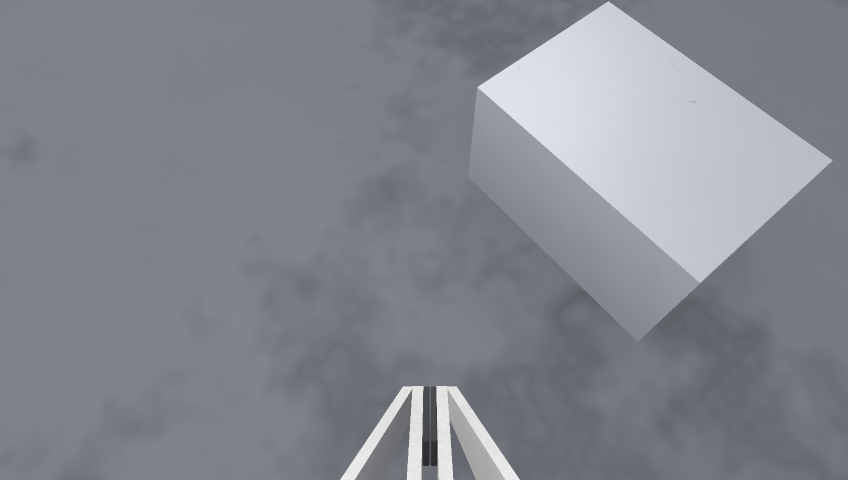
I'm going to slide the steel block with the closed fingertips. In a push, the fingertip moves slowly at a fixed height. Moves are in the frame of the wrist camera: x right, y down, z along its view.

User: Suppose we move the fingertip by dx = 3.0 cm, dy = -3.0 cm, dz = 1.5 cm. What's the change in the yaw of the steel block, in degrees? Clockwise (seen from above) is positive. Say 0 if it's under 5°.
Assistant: 0

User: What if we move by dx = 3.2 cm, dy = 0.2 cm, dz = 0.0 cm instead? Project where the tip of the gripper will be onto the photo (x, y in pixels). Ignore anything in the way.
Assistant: (613, 408)

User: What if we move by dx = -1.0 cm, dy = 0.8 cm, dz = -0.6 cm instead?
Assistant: (366, 460)
